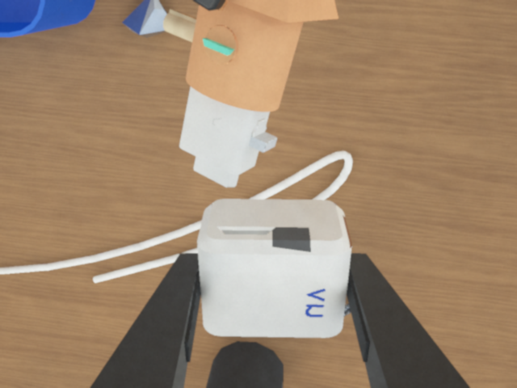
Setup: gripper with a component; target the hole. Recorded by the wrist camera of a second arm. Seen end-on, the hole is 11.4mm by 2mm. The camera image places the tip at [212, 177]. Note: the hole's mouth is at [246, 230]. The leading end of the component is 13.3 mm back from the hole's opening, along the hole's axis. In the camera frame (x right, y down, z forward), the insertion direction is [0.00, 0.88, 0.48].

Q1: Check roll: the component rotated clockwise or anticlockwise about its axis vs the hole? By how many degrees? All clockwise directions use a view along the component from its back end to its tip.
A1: Clockwise, 29 degrees
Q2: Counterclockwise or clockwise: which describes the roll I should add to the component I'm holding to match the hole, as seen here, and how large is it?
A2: Counterclockwise, 29°.
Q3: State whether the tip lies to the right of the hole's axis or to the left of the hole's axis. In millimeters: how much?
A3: Left, 7 mm
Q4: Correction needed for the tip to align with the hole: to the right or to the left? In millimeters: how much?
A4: Right, 7 mm
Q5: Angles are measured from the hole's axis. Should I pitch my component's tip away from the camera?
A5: No.
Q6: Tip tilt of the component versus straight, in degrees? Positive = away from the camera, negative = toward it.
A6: +2°
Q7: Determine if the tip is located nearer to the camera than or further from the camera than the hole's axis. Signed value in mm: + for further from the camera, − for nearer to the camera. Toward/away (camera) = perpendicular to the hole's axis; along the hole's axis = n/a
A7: +1
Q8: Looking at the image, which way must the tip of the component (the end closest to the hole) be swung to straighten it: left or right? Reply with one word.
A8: right
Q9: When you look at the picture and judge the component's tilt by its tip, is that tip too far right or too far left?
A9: The tip is too far left.
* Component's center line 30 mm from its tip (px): [245, 35]
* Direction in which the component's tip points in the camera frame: [-0.25, 0.84, 0.48]
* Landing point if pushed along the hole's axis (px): [214, 230]
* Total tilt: 14 degrees
